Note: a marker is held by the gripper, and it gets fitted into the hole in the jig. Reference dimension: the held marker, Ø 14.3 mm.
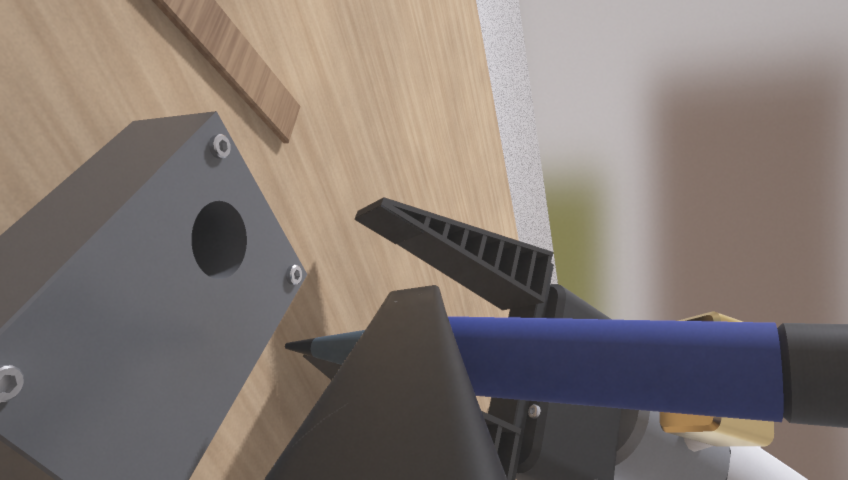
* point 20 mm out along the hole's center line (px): [298, 239]
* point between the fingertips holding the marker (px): [423, 337]

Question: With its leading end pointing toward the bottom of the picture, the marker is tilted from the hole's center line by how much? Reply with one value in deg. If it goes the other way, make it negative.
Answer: +1.5
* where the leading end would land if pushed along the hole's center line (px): [245, 342]
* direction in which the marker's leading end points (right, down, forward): [-0.89, 0.04, 0.46]
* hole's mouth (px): [220, 239]
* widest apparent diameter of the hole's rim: 78 px
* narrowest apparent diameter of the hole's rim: 55 px

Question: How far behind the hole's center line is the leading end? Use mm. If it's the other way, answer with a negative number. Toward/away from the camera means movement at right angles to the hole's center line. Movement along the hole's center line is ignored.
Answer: +10

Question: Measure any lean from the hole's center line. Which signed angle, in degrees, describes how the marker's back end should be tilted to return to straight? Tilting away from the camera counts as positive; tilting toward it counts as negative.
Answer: +5.0°
